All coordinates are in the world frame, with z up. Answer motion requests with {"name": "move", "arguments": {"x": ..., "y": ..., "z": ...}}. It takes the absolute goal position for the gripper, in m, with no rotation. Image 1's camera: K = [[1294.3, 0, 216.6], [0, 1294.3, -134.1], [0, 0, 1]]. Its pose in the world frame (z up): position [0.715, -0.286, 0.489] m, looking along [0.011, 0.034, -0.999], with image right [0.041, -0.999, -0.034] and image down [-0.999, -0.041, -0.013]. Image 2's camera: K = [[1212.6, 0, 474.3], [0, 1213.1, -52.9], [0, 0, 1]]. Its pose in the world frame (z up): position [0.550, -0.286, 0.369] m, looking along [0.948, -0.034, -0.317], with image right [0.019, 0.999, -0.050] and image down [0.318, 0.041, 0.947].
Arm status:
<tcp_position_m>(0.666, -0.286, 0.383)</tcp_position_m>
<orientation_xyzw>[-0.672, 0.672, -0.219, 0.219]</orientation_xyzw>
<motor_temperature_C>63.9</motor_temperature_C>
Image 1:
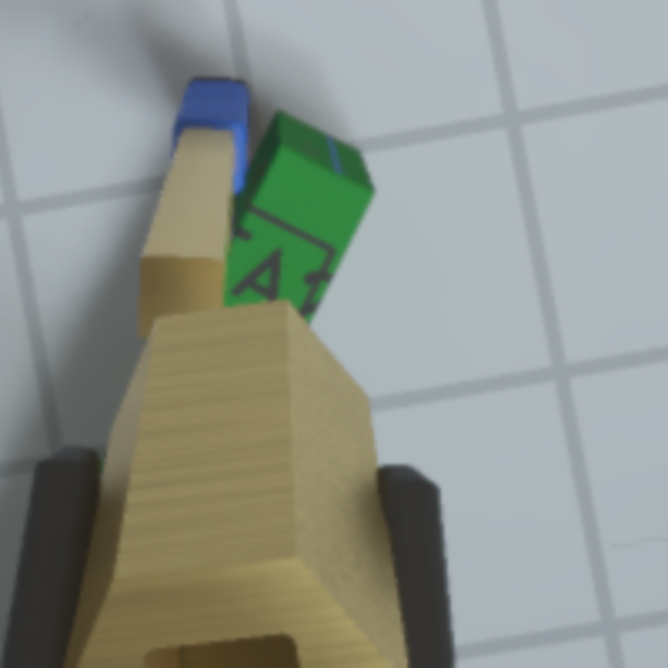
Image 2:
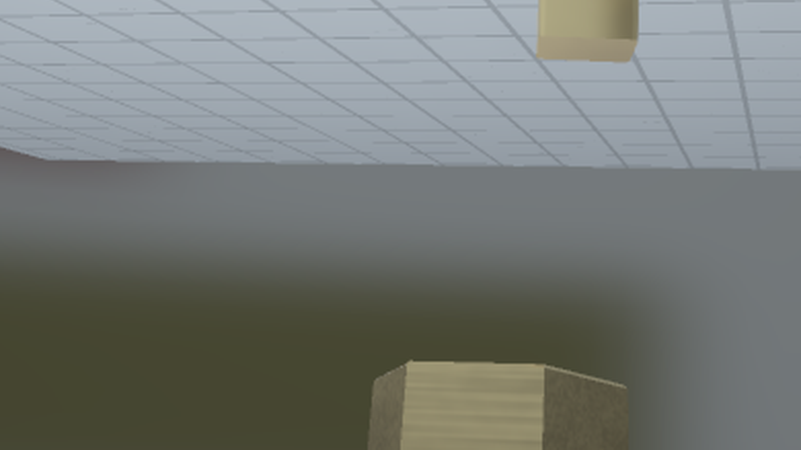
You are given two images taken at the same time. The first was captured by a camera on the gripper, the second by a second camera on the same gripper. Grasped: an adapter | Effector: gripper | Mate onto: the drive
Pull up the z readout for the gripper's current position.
0.383 m
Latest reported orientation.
[-0.672, 0.672, -0.219, 0.219]
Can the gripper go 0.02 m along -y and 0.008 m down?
{"name": "move", "arguments": {"x": 0.666, "y": -0.306, "z": 0.375}}
